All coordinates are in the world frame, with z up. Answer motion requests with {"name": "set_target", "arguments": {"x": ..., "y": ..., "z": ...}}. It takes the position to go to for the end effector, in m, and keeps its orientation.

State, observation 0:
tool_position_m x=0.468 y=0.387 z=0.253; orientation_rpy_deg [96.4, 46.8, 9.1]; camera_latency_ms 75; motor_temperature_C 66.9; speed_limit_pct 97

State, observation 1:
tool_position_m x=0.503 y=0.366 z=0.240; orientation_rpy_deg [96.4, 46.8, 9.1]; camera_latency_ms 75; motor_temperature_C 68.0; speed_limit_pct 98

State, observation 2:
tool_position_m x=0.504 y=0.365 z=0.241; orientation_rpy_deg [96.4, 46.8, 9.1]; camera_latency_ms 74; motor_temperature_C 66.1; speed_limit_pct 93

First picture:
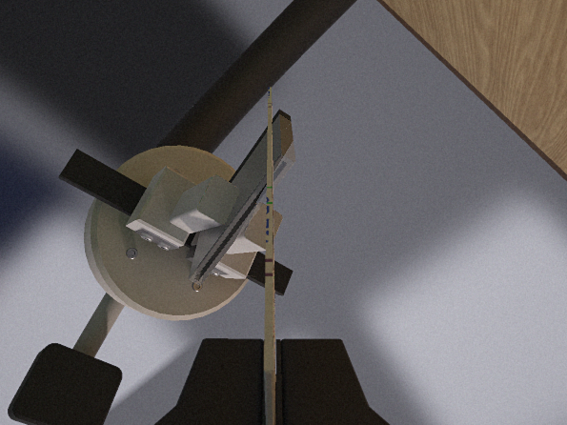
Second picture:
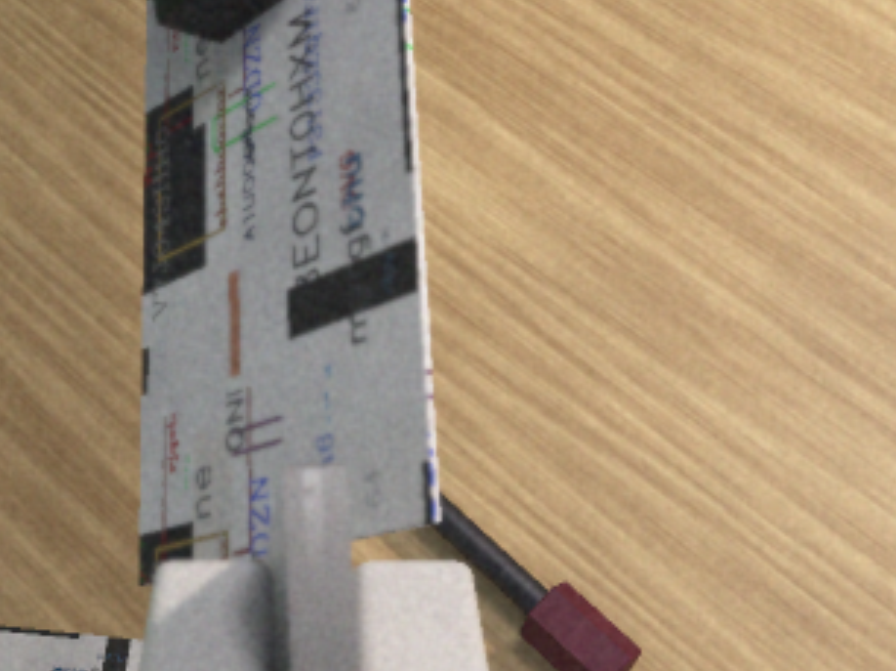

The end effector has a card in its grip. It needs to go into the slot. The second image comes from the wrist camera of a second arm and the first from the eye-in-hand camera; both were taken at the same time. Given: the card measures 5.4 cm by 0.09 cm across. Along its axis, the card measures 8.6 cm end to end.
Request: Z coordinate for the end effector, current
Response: 0.241
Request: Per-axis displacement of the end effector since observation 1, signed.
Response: x=0.001 y=-0.001 z=0.001
